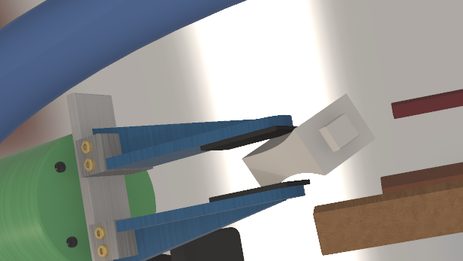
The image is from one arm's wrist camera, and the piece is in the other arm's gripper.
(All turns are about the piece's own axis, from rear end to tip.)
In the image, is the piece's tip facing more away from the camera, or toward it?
Toward
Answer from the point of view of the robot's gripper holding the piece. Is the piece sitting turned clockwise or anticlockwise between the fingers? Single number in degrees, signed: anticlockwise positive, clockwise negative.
-25
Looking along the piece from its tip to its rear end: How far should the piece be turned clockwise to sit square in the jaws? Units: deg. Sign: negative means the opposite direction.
+25
